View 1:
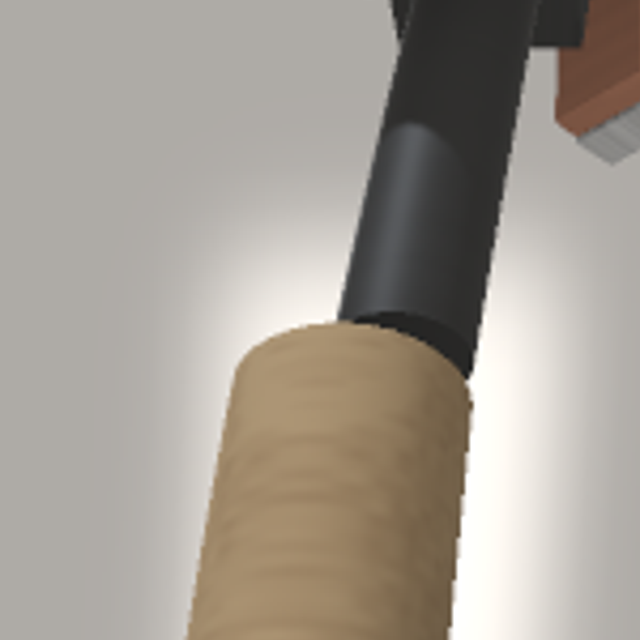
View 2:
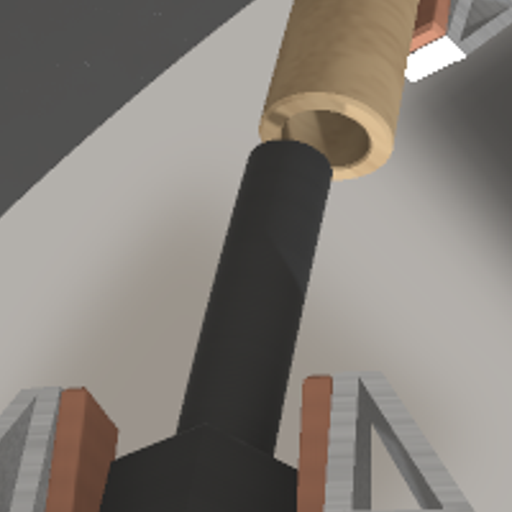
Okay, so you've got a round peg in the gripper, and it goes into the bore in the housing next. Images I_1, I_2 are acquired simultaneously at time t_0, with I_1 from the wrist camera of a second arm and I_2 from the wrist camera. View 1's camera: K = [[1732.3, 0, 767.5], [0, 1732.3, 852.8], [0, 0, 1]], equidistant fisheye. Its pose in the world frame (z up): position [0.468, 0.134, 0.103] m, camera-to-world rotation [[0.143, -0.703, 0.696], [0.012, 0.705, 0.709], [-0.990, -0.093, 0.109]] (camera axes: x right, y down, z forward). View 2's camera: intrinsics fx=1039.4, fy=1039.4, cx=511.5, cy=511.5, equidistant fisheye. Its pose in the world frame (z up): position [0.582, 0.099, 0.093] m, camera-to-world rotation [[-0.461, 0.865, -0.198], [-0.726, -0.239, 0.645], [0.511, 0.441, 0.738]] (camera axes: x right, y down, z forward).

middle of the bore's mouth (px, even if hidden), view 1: [352, 393]

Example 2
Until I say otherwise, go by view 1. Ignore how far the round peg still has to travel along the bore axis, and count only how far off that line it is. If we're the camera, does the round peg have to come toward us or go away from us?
toward us

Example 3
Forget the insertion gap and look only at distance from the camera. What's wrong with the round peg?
Too far from the camera.
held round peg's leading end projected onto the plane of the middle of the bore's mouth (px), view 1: [394, 411]
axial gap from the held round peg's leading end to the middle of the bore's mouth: 3.7 mm
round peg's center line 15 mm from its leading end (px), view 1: [442, 154]

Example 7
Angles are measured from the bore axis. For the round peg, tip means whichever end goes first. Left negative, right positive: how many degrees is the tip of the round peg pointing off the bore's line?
-2°

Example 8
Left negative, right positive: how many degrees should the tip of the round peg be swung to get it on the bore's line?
2°
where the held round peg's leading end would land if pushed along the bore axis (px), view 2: [297, 137]
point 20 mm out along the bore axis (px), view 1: [398, 123]

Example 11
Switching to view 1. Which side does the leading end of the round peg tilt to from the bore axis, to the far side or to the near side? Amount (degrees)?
2 deg to the far side
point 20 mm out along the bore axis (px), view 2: [288, 325]
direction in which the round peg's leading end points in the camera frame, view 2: [0.08, -0.92, 0.39]
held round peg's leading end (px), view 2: [290, 168]
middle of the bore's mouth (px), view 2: [325, 141]
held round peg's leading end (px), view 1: [402, 356]

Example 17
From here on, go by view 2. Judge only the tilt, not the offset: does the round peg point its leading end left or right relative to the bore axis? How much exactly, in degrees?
1 deg right

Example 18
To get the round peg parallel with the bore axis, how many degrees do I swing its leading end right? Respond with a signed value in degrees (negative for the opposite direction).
-1
